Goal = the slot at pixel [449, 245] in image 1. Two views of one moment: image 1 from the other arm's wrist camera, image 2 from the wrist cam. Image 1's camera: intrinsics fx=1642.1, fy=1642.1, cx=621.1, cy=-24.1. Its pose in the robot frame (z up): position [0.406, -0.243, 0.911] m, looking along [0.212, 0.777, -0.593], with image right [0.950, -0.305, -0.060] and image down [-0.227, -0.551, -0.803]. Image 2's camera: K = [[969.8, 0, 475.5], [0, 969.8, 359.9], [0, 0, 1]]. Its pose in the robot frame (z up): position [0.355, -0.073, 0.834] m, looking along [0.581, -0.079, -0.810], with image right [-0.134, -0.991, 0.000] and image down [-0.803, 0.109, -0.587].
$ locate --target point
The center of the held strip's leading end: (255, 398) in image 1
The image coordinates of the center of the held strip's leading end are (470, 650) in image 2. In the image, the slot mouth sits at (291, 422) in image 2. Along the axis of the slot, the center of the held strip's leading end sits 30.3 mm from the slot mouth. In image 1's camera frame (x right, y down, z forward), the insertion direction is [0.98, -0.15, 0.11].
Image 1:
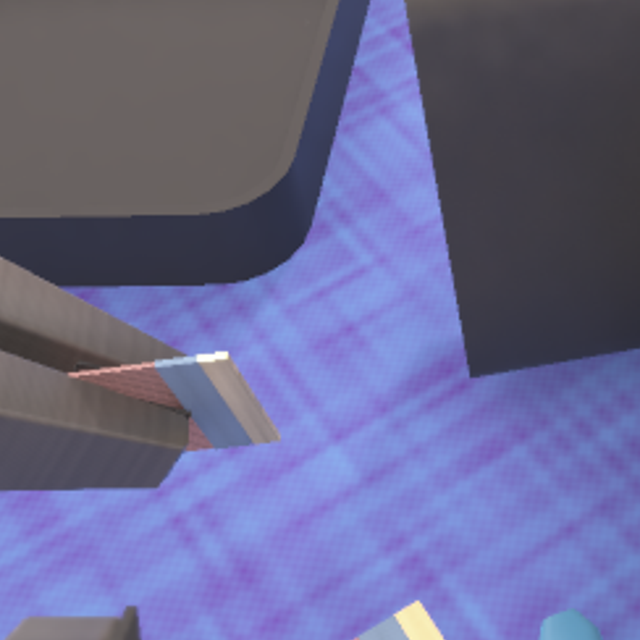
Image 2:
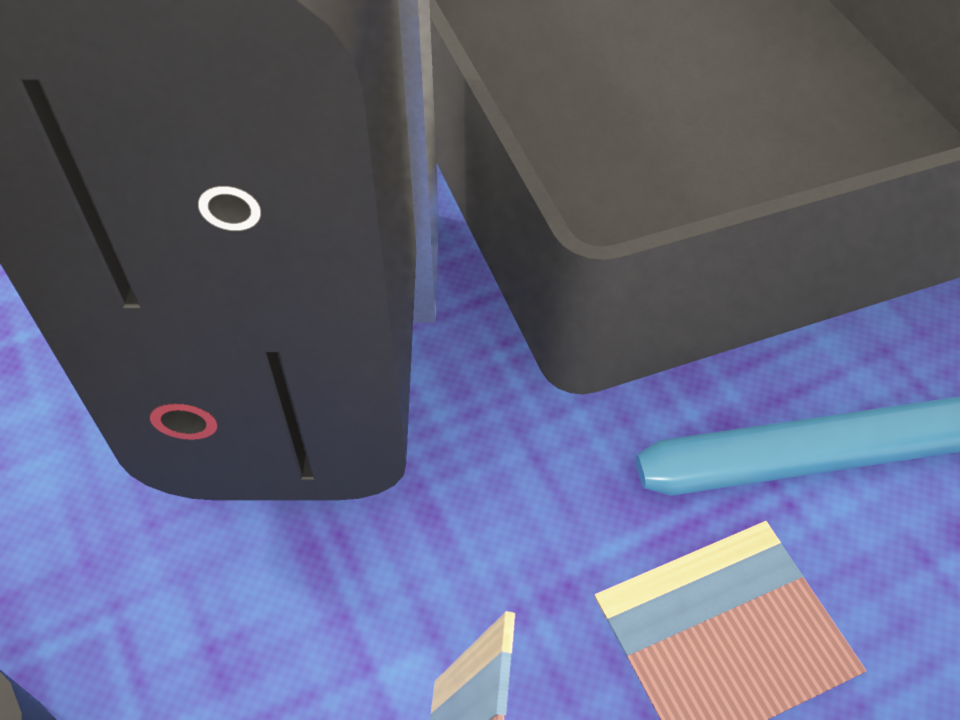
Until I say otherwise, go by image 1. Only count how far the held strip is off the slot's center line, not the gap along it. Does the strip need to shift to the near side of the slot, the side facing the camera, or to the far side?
far
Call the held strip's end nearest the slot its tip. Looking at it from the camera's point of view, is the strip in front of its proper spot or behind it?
front
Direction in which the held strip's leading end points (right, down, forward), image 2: [0.10, -0.83, 0.55]
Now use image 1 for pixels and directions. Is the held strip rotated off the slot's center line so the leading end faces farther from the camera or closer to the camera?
Closer
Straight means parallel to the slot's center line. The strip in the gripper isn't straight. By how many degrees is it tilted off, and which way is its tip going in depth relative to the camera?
6°, tip toward the camera
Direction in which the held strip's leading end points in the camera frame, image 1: [0.99, -0.13, 0.00]
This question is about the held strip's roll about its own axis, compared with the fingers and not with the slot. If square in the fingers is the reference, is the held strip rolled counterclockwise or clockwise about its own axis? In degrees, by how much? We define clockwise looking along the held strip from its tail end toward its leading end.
16 degrees clockwise
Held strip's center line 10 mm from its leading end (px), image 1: (186, 407)
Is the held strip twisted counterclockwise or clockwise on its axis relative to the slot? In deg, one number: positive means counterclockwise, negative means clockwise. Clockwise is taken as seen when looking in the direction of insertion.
-16
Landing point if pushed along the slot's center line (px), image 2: (471, 423)
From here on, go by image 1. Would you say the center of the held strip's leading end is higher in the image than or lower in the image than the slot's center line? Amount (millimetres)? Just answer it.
17.5 mm lower
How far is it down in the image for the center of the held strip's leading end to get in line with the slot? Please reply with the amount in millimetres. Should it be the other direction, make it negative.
-17.5
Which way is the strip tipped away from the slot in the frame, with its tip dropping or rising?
dropping
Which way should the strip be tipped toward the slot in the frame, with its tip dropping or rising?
rising
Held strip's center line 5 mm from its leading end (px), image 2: (465, 695)
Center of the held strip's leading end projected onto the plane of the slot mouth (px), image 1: (464, 361)
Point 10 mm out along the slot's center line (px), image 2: (282, 489)
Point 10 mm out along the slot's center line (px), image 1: (386, 255)
